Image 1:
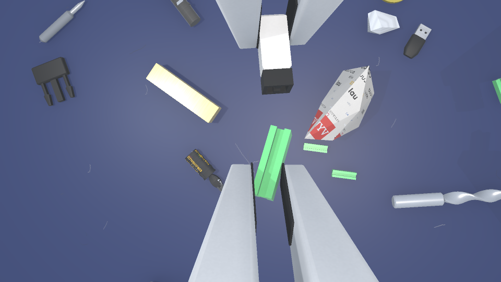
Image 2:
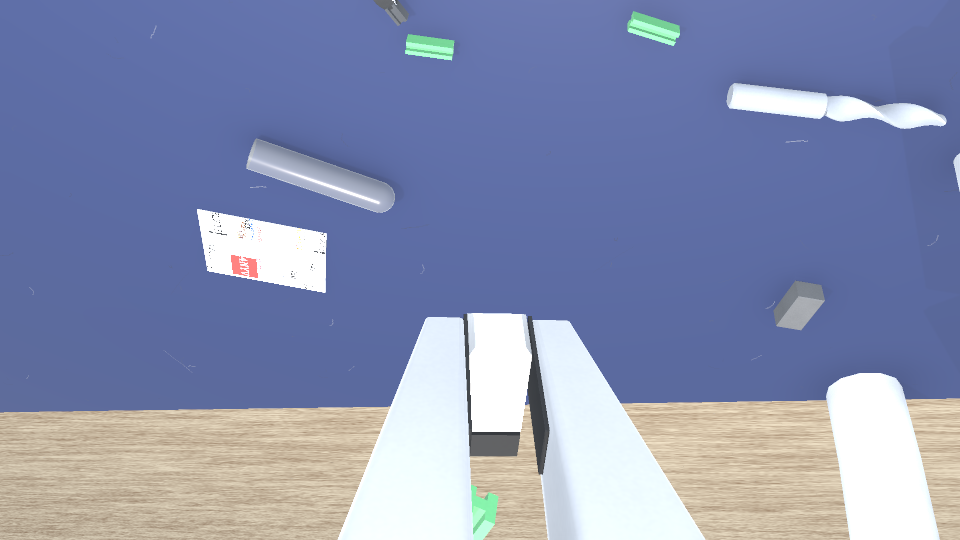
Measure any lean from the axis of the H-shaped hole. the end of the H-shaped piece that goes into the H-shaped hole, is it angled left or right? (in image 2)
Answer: right

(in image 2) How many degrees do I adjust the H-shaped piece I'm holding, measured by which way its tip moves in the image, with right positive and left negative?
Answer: -21°

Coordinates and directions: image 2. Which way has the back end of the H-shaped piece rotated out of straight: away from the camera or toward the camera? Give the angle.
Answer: Toward the camera, 5°

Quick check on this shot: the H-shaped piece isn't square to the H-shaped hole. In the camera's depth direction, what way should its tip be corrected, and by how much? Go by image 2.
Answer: Toward the camera, 5°

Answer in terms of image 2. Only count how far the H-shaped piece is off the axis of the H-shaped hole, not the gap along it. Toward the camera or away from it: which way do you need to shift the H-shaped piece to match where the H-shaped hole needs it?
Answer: Away

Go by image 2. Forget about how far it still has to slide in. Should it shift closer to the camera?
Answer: No
